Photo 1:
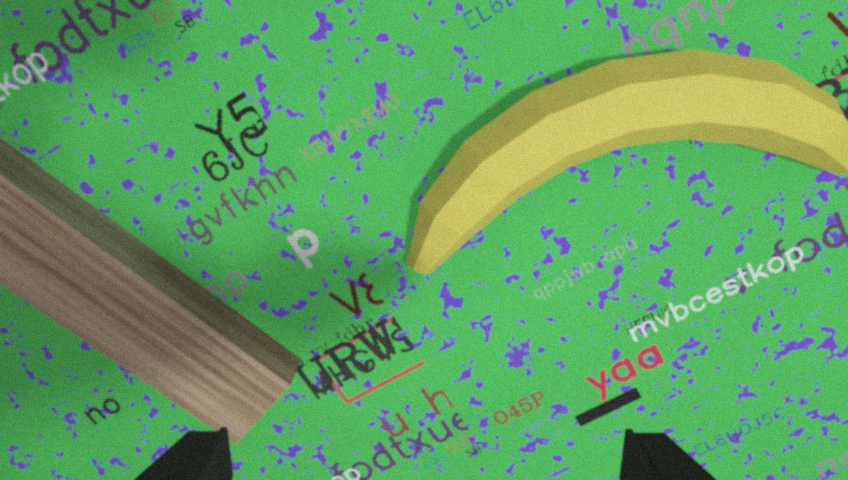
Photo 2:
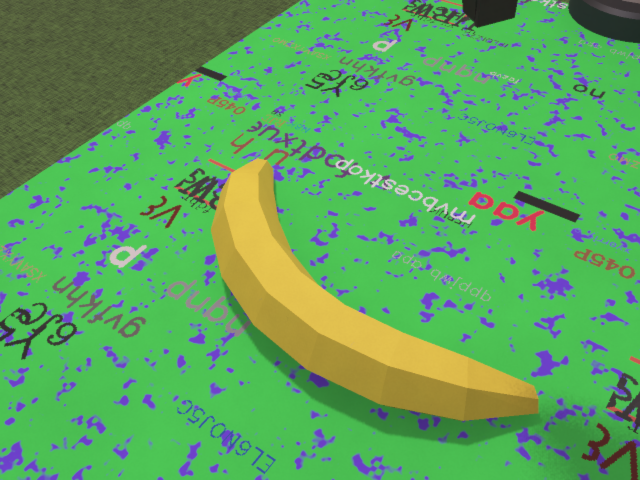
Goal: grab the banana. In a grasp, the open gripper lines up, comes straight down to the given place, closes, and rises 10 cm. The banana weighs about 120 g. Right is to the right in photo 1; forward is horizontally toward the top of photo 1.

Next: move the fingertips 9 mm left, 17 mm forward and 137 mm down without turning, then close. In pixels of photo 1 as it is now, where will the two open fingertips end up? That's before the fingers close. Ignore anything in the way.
[307, 210] and [504, 211]

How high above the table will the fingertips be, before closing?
12 mm

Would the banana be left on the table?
Yes.
